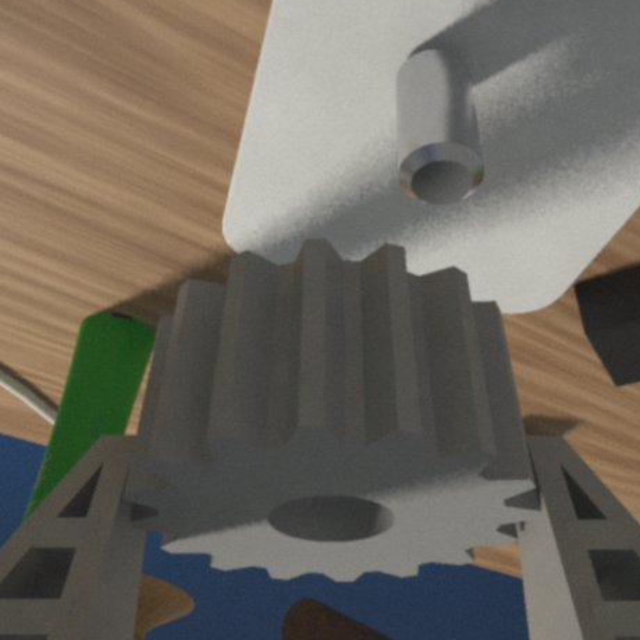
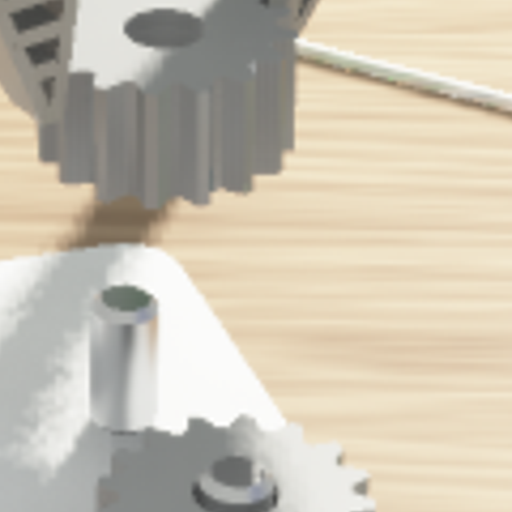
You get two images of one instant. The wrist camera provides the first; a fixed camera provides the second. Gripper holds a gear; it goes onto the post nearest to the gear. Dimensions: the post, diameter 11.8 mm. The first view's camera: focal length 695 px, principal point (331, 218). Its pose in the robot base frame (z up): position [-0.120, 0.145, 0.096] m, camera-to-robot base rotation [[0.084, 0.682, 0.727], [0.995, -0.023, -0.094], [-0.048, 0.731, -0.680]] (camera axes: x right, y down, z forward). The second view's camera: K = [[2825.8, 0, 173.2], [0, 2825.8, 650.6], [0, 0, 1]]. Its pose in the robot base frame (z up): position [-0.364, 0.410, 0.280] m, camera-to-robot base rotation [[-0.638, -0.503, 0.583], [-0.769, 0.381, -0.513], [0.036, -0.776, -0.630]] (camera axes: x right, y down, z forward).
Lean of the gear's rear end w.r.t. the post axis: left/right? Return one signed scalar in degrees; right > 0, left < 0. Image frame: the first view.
2.6
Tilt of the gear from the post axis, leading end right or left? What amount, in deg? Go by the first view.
2.6 degrees left
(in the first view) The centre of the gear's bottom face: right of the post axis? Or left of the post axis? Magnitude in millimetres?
14.5 mm left
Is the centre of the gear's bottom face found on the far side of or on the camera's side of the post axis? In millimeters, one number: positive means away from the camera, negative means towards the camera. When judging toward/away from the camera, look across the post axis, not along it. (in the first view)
9.0
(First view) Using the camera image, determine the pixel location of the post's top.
(441, 183)
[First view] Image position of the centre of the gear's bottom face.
(332, 351)
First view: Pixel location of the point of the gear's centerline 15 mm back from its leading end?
(331, 467)
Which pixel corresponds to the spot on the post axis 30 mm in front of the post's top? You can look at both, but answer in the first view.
(458, 380)
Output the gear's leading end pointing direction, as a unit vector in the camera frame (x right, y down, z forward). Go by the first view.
[0.00, -0.73, 0.68]
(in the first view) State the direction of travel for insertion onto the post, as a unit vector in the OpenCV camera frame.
[0.05, -0.73, 0.68]
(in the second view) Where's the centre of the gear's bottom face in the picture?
(164, 140)
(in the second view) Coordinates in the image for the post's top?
(126, 297)
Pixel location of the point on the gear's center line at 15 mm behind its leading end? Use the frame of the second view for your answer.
(164, 60)
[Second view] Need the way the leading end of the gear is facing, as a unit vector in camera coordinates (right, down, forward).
[0.00, 0.76, 0.65]
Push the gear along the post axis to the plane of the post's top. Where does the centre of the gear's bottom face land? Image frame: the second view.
(160, 248)
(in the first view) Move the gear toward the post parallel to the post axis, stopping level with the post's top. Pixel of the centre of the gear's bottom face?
(338, 228)
